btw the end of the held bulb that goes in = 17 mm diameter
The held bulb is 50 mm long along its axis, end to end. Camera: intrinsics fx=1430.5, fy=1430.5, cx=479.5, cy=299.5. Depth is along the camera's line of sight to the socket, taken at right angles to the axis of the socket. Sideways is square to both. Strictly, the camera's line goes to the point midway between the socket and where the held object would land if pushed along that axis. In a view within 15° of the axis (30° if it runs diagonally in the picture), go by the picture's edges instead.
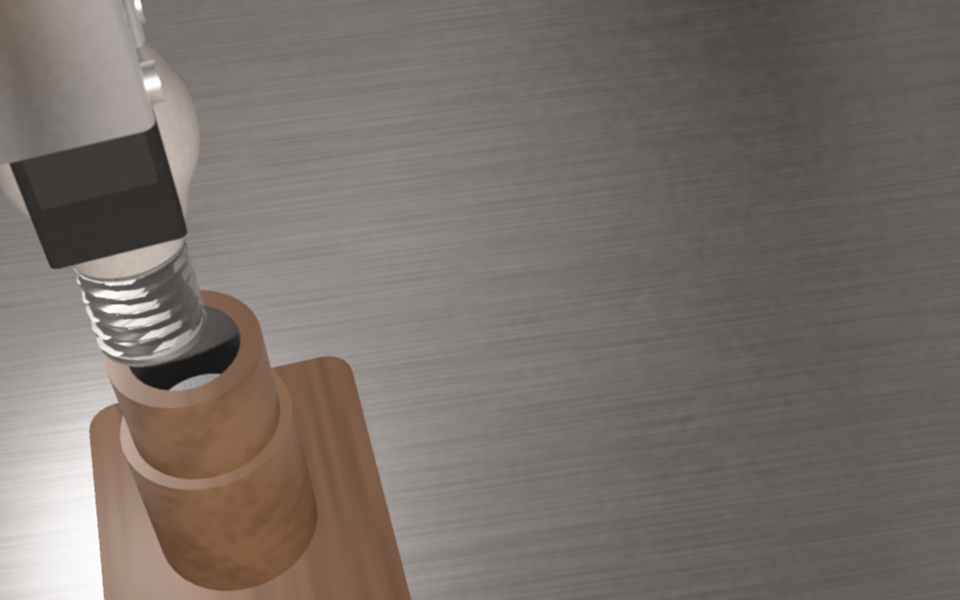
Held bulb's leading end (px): (154, 334)
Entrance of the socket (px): (183, 346)
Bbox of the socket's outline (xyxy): [126, 305, 240, 390]
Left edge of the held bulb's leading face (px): (104, 349)
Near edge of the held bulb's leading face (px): (163, 363)
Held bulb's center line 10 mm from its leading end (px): (138, 282)
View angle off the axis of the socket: 43.6°
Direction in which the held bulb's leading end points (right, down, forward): [0.10, 0.79, 0.60]
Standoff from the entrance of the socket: 3 mm
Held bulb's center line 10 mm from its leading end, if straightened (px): (139, 289)
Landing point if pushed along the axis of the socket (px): (159, 349)

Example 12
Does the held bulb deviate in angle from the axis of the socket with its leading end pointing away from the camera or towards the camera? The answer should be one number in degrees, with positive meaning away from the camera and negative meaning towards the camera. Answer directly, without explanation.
-9.9

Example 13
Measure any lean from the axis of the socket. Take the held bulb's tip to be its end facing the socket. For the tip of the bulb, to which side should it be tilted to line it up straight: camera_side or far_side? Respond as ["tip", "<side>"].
["tip", "far_side"]

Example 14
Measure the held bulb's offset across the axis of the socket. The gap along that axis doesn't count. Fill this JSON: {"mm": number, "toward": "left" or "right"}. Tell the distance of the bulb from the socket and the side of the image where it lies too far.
{"mm": 4, "toward": "left"}

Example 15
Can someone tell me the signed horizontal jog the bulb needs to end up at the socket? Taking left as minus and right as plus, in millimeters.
+4 mm
